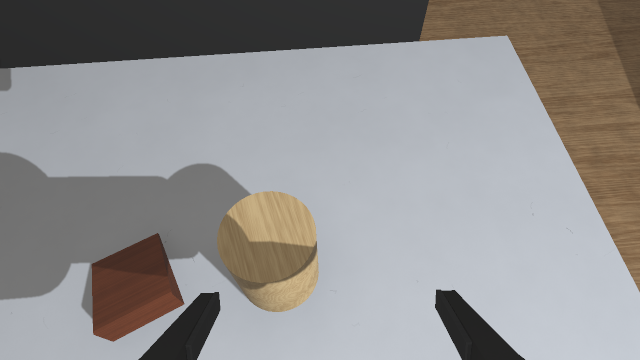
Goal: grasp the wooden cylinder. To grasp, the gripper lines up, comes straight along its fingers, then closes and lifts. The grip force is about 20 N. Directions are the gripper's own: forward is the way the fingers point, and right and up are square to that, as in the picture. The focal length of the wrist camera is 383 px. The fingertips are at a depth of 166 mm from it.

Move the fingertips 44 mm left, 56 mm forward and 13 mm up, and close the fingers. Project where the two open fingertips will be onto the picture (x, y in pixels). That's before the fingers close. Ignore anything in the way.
(166, 229) and (329, 227)

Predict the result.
It's held firmly, and lifts cleanly.

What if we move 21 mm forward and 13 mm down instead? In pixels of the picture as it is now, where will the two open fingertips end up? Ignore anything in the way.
(233, 302) and (421, 300)
